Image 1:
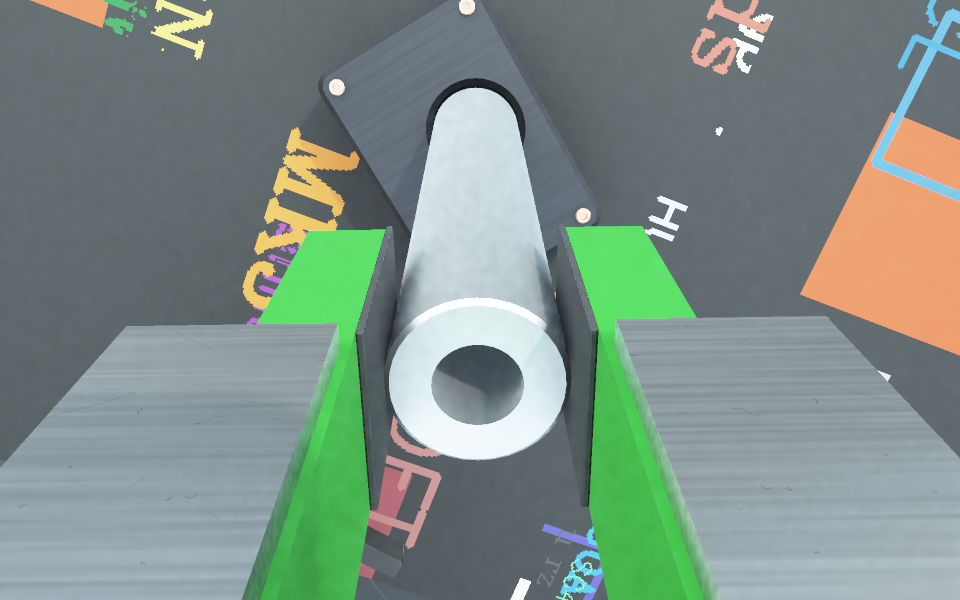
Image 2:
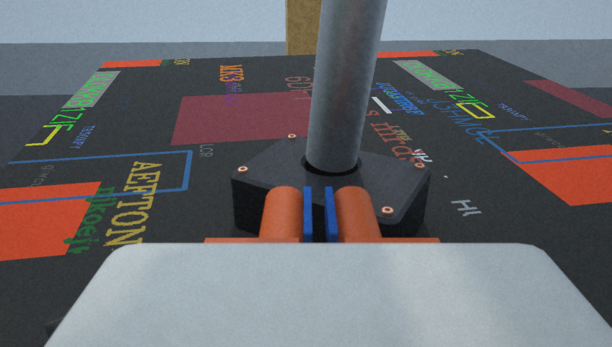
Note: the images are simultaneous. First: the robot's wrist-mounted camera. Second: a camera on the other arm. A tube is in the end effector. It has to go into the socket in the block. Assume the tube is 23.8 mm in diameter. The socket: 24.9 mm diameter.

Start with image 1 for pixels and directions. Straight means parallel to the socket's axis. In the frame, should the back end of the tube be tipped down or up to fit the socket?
up
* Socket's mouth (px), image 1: (475, 129)
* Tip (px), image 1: (475, 130)
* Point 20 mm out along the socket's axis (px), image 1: (475, 134)
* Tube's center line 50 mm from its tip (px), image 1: (476, 181)
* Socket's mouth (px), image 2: (331, 161)
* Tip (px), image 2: (331, 157)
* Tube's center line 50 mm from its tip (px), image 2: (346, 51)
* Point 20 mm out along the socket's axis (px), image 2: (332, 121)
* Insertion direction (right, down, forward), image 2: [-0.01, 0.88, 0.47]
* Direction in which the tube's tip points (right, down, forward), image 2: [-0.09, 0.80, 0.59]
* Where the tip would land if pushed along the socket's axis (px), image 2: (331, 161)
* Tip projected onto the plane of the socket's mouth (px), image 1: (475, 130)
